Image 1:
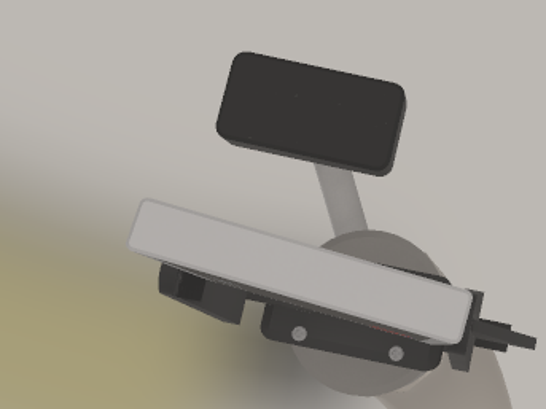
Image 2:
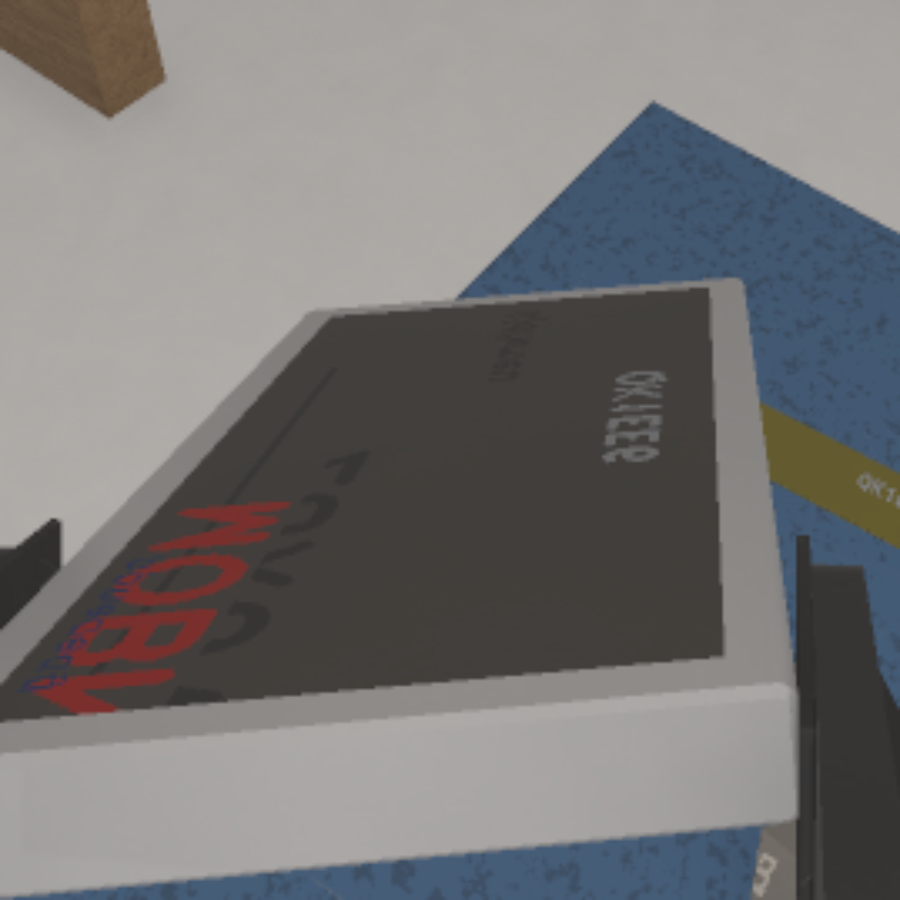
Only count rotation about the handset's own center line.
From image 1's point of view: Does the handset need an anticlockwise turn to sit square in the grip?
Yes
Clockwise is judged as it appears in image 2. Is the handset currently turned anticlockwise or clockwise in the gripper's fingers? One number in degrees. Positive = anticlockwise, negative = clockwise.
4
